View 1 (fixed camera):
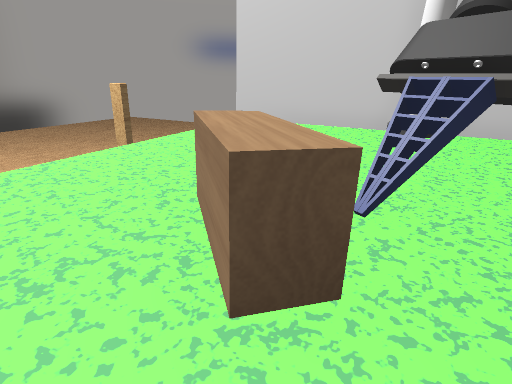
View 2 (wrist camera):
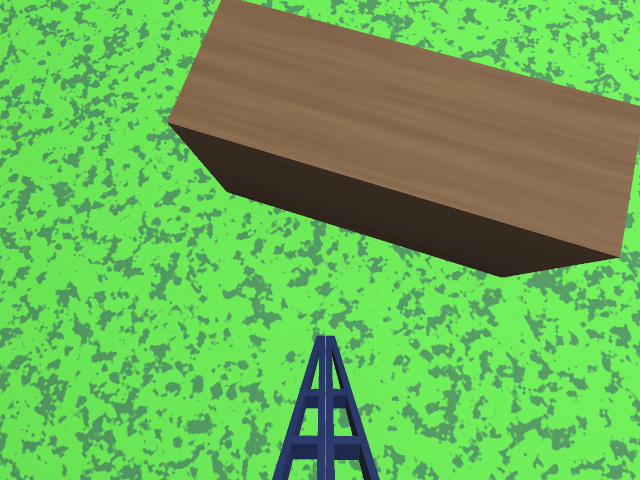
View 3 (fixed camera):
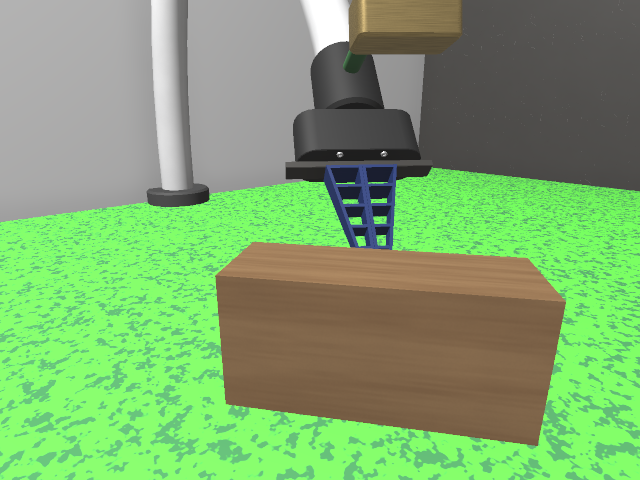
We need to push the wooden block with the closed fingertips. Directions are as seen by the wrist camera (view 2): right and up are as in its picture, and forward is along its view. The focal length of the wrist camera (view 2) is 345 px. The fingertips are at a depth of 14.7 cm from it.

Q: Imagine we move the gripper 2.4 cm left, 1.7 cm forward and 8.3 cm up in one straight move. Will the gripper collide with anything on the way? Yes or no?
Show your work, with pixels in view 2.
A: Path of the gripper's tip: (325, 339) to (273, 155)
Height above the table: 0.6 cm to 0.6 cm
After 5.8 cm, a finger hits the wooden block at (297, 209).
Answer: Yes

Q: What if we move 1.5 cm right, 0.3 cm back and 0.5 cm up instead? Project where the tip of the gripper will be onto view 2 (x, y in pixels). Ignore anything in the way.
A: (362, 328)

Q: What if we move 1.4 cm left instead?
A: (292, 339)

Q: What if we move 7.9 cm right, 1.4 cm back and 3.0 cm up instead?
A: (528, 271)
